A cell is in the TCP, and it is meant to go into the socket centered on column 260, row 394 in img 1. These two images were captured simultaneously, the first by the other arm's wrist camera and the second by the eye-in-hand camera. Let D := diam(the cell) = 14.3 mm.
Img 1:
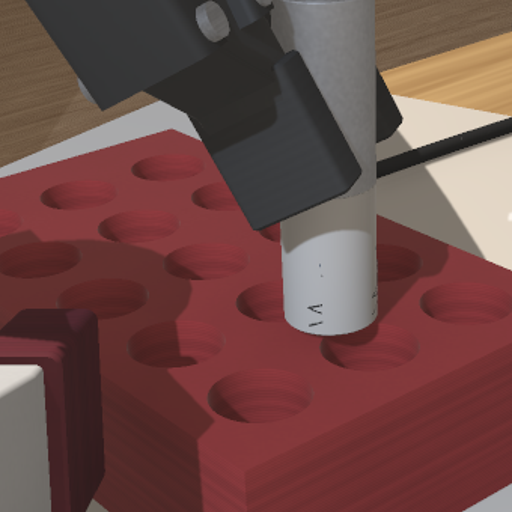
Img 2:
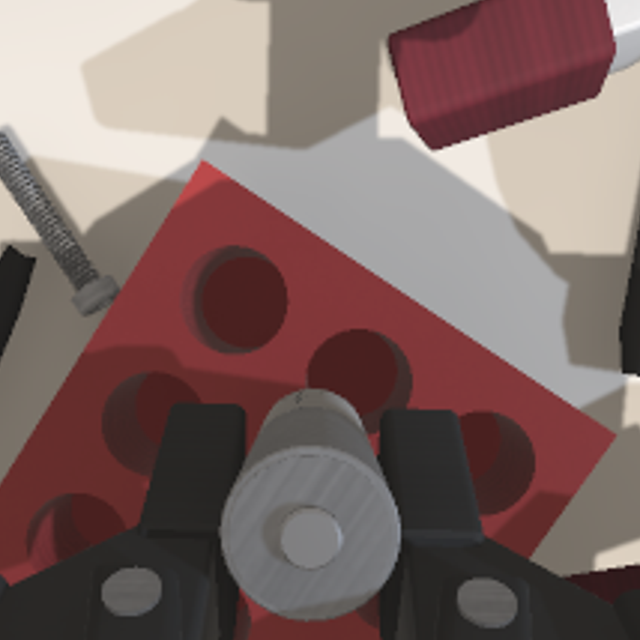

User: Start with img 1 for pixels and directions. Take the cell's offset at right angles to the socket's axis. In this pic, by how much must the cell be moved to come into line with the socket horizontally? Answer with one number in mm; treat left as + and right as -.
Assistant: +10.8 mm
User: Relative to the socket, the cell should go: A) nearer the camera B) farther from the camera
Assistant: A
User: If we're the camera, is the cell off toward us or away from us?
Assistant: away from us
